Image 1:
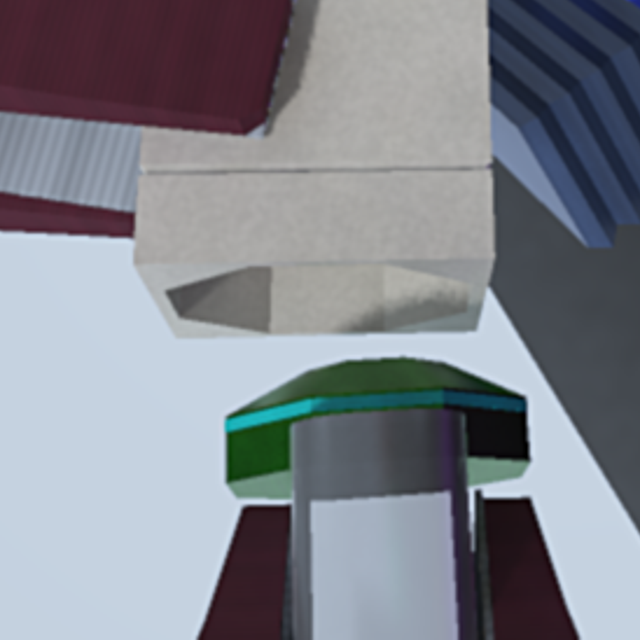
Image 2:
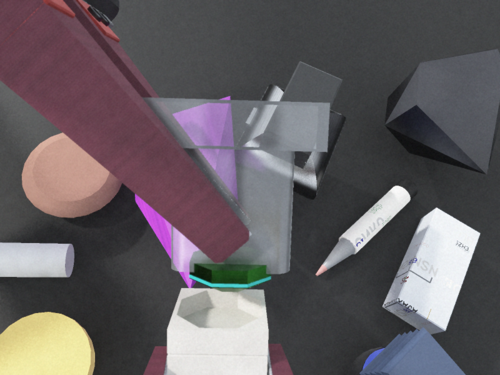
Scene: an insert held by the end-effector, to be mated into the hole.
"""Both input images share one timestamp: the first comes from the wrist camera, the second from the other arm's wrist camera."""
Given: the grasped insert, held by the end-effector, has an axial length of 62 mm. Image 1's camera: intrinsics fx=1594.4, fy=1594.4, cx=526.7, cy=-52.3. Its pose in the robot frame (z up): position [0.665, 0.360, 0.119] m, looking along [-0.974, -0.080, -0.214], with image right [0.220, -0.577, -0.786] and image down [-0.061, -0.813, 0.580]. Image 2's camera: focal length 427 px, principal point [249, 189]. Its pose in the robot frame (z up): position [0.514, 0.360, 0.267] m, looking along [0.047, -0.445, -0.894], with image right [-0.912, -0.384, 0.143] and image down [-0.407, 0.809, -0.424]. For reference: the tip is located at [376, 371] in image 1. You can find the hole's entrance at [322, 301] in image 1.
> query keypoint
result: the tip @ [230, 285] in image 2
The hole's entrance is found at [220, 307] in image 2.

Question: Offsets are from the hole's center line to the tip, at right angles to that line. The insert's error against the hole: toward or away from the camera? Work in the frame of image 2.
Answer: Away
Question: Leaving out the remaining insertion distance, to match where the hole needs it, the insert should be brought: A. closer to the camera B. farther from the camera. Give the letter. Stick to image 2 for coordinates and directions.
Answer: A
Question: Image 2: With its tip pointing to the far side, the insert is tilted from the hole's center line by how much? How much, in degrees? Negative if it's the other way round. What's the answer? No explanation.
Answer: -2
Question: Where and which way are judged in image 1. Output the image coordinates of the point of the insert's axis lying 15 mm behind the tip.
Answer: [382, 540]
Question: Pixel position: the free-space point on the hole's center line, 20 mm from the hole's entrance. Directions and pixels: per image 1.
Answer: [318, 528]
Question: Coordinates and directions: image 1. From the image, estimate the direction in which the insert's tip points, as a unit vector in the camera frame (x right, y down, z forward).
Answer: [-0.08, -0.90, 0.42]
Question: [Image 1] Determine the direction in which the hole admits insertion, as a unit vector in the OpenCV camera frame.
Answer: [-0.04, -0.90, 0.42]
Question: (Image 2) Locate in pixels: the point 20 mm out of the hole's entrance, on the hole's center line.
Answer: [221, 250]
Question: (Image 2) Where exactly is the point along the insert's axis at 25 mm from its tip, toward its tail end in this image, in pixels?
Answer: [231, 213]
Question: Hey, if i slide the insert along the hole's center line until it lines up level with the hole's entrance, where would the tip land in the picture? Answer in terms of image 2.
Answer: [230, 301]
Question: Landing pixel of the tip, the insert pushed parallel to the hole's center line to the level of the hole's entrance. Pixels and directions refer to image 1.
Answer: [376, 307]
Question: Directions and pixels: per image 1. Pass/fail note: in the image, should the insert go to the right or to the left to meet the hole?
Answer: To the left
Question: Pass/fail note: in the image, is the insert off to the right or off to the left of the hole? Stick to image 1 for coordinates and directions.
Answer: Off to the right
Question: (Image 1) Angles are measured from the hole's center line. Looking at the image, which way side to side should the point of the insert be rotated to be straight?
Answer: Right
